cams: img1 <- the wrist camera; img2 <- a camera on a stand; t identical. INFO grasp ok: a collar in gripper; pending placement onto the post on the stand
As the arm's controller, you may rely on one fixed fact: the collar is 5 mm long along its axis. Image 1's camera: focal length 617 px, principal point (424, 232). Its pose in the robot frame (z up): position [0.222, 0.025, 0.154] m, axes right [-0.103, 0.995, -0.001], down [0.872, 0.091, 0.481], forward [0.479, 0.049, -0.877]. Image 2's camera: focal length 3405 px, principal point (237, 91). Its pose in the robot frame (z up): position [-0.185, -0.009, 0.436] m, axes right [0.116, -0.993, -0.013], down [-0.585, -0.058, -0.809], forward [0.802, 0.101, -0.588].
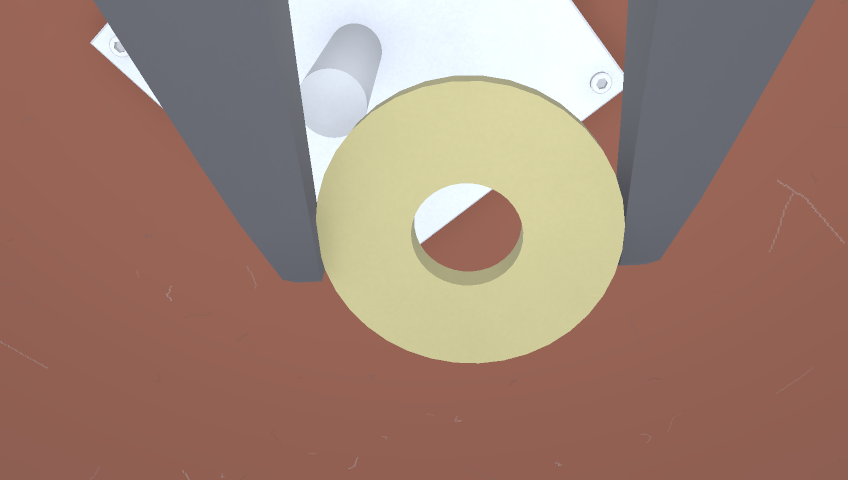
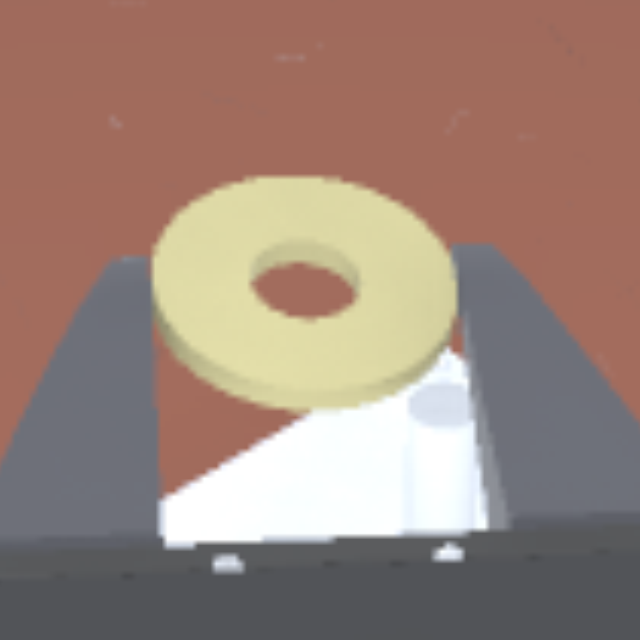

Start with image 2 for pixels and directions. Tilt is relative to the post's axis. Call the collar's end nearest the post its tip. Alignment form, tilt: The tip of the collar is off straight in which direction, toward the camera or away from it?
The tip is off straight by 5° away from the camera.
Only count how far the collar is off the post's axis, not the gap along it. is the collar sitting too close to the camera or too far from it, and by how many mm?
too far from the camera, 20 mm
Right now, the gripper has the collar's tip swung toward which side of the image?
Left
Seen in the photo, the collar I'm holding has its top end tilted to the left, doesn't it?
No
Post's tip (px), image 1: (331, 104)
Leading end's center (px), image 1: (467, 223)
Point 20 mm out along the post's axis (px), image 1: (313, 144)
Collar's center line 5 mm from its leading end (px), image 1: (466, 235)
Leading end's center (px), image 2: (302, 301)
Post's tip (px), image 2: (444, 405)
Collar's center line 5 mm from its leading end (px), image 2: (305, 281)
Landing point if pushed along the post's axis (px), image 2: (302, 328)
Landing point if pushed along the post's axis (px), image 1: (465, 208)
